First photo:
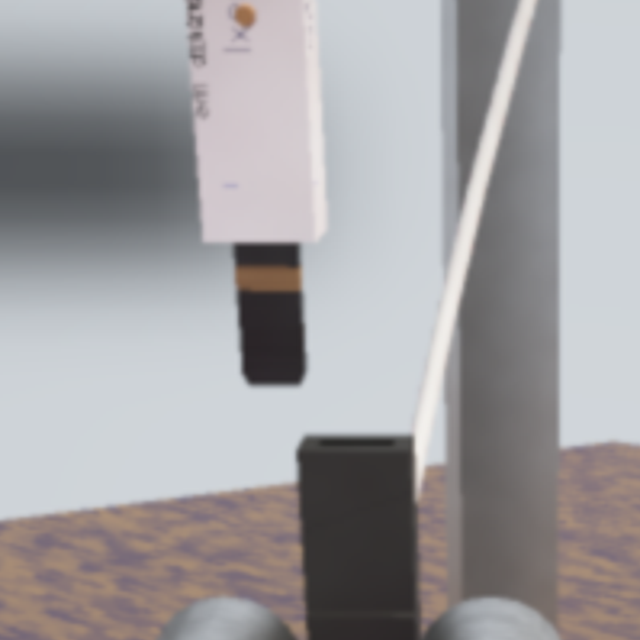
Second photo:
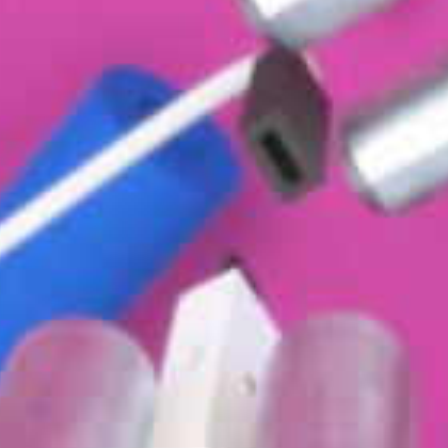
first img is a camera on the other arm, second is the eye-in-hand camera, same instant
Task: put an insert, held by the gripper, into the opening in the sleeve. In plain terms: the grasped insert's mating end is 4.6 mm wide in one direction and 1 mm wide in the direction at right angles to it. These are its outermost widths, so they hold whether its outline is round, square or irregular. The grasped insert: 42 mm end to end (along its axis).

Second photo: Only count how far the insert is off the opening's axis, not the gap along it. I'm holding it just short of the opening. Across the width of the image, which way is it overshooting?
To the left.

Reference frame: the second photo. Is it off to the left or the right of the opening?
left

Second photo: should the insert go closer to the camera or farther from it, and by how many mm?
closer to the camera, 10.4 mm
